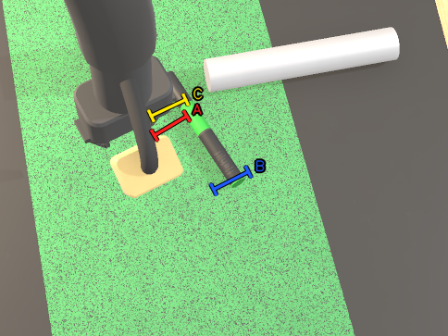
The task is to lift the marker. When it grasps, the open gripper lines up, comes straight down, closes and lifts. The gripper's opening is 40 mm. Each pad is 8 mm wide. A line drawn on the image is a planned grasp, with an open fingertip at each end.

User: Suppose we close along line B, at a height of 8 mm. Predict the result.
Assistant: It's held firmly, and lifts cleanly.
